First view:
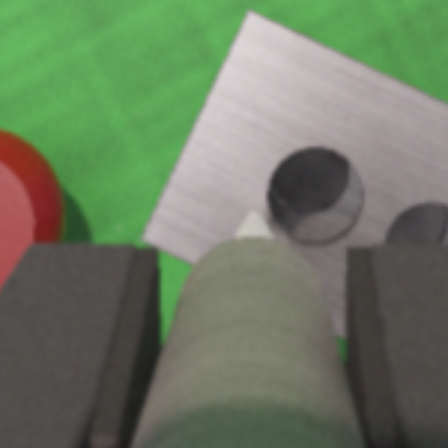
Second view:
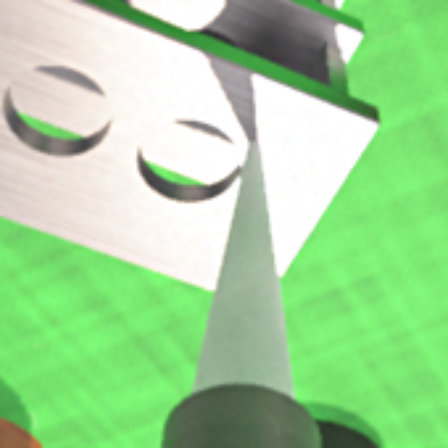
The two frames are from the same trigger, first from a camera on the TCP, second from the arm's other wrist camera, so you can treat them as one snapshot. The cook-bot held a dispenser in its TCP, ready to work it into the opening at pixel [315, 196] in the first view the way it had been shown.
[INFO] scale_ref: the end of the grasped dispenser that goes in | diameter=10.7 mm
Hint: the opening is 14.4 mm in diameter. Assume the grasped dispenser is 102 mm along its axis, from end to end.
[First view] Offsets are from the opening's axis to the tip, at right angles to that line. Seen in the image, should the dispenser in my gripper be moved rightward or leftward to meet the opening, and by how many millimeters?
Rightward, 8.9 mm
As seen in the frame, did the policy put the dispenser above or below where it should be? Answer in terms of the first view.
Below
